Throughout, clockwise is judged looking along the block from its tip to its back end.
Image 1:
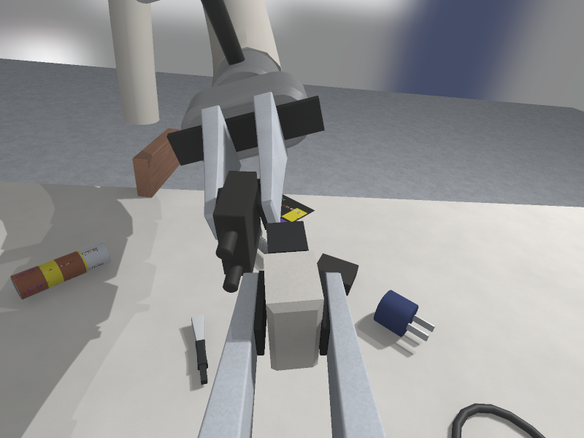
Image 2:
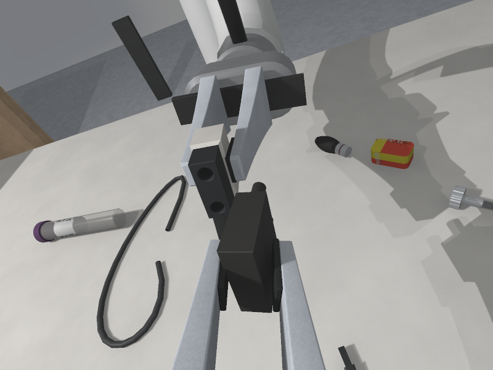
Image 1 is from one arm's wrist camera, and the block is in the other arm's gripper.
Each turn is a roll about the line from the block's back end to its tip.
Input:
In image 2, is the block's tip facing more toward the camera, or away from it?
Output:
Away

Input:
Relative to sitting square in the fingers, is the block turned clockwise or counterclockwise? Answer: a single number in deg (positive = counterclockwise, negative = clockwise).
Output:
-13
